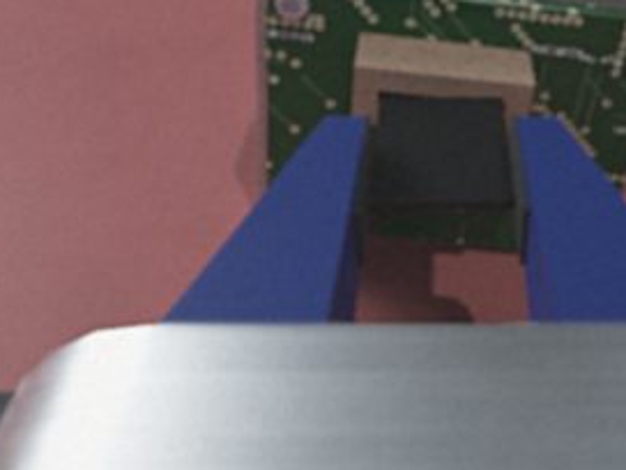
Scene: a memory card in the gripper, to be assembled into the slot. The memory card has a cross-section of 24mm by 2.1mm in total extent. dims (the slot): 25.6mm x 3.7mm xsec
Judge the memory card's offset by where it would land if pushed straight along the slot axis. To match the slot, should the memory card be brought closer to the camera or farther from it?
Farther
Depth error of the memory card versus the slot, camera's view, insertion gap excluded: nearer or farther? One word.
nearer
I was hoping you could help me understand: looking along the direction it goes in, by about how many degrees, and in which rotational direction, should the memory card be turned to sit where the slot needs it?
7° clockwise
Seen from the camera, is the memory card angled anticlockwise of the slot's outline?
Yes
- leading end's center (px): (441, 100)
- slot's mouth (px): (441, 105)
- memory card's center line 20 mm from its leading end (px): (441, 162)
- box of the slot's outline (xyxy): [376, 90, 506, 119]
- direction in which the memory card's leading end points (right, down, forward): [-0.01, -0.60, 0.80]
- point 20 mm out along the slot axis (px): (441, 165)
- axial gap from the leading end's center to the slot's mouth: 2.2 mm
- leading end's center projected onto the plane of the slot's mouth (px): (441, 94)
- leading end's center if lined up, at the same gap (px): (441, 111)
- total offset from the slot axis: 2.3 mm
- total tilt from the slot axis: 0°
